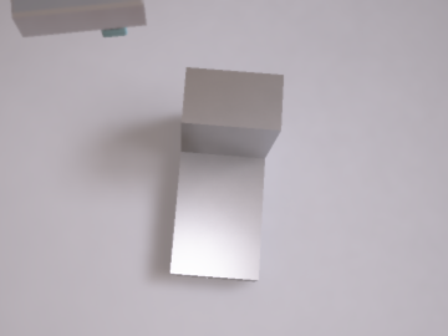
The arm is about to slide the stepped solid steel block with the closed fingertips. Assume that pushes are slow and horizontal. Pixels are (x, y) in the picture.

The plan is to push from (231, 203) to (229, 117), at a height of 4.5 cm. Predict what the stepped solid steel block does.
It slides along with almost no turn.
